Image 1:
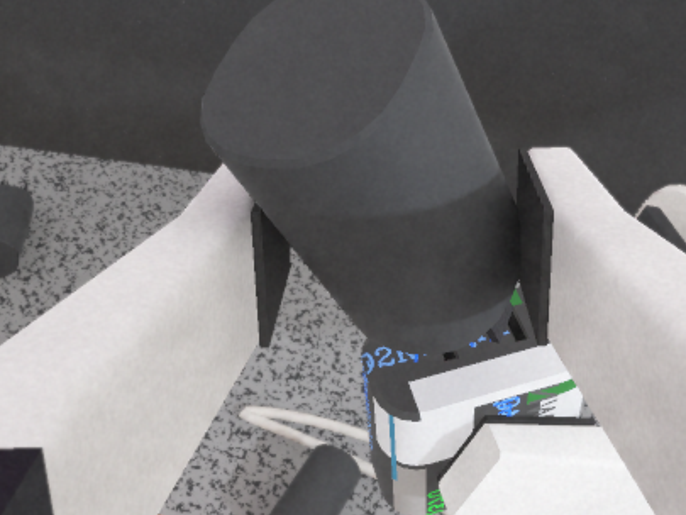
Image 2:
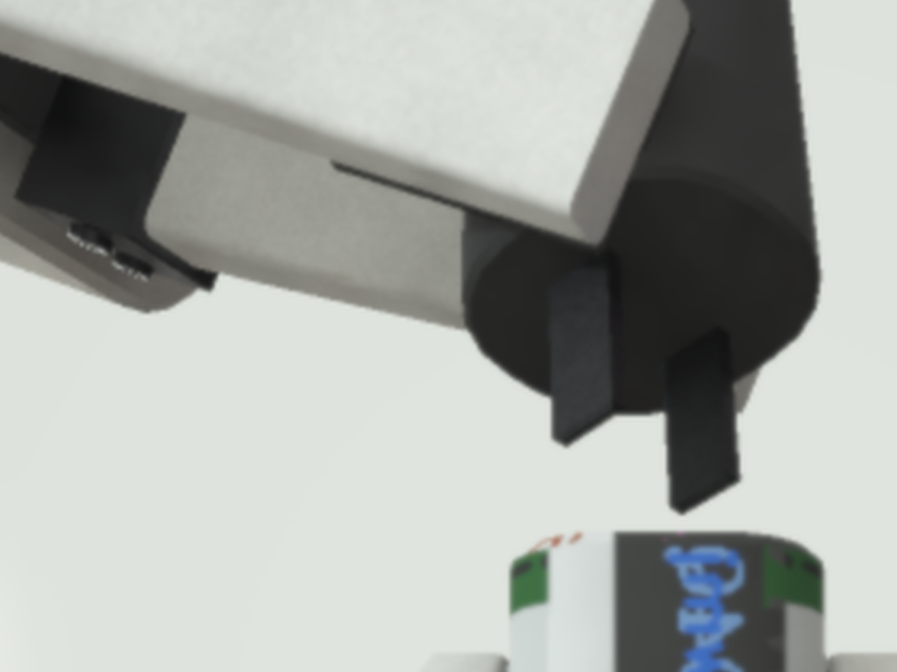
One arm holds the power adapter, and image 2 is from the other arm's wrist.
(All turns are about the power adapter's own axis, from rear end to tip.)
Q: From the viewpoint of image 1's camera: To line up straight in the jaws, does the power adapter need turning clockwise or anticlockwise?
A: anticlockwise
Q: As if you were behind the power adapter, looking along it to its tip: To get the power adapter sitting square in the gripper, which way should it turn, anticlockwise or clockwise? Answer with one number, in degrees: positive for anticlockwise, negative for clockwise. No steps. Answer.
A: +24
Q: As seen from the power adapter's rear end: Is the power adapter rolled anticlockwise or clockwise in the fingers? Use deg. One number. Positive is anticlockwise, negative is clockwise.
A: -24
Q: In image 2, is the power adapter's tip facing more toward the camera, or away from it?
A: toward
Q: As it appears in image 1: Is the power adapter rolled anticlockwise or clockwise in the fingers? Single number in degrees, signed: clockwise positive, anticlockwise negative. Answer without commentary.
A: +24
